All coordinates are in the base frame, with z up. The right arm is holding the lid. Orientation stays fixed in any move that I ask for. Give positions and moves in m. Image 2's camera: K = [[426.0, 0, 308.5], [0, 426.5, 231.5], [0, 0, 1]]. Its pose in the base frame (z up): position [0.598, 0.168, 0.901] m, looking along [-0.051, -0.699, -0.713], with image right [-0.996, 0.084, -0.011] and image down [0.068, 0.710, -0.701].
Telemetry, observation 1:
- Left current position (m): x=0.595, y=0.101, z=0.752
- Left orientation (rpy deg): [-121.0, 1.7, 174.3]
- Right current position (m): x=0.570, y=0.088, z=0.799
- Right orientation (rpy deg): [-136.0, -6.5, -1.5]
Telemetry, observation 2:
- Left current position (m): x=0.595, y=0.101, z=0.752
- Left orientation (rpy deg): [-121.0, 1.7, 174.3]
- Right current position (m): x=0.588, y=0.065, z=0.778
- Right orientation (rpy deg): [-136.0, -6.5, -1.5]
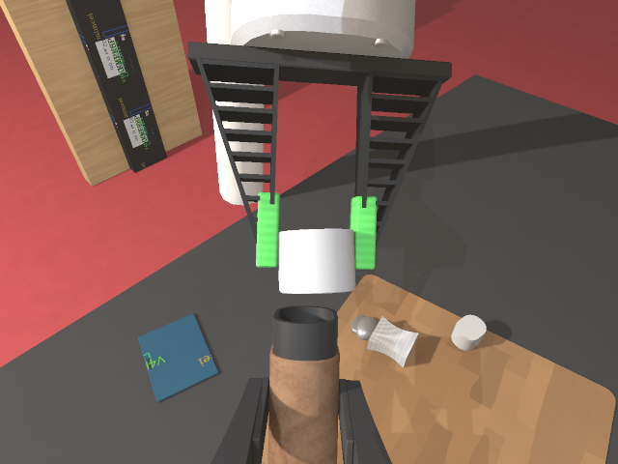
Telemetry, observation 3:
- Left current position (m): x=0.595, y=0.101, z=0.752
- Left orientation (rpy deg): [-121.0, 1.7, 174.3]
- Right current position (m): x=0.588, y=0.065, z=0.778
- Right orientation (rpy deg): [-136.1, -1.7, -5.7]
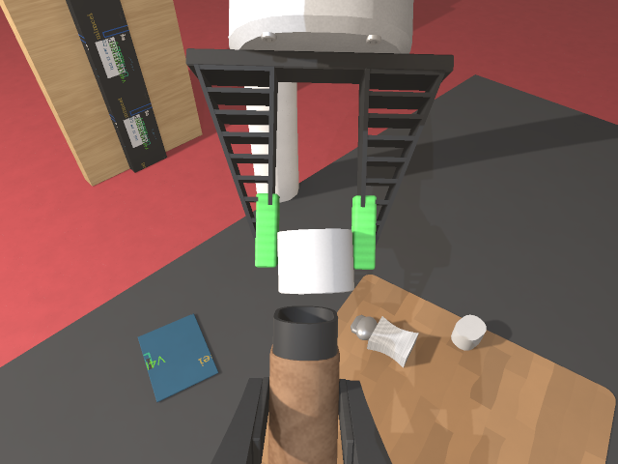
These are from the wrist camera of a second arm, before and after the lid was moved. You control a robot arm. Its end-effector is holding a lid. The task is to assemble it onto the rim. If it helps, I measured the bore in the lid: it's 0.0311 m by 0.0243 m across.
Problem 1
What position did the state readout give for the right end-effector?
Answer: x=0.588, y=0.065, z=0.778
